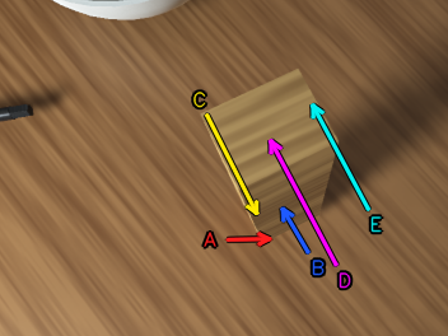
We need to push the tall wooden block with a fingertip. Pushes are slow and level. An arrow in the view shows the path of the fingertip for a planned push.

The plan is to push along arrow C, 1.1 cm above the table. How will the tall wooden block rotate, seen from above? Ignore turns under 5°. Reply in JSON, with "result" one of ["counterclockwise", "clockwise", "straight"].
{"result": "counterclockwise"}

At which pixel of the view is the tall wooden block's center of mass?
[275, 178]

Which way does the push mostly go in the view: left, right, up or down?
down
